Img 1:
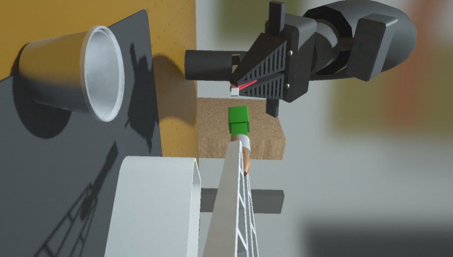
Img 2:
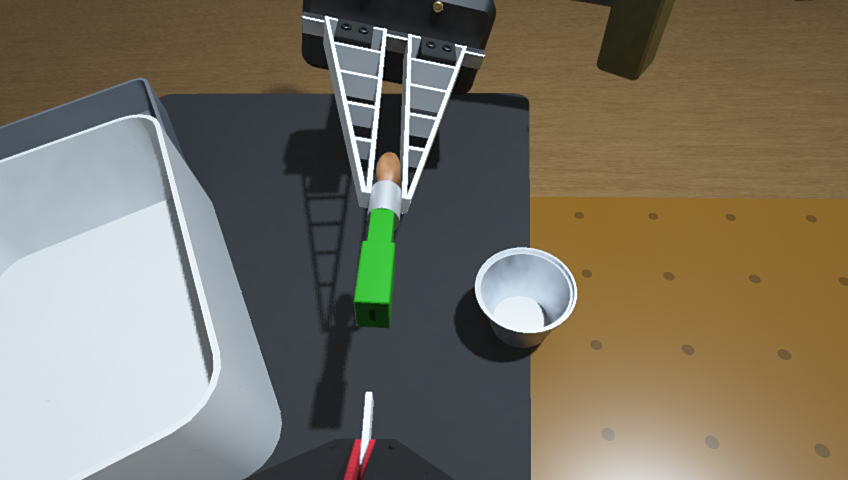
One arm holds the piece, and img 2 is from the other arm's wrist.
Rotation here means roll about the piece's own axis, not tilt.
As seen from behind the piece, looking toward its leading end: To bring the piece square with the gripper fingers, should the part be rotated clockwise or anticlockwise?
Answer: anticlockwise
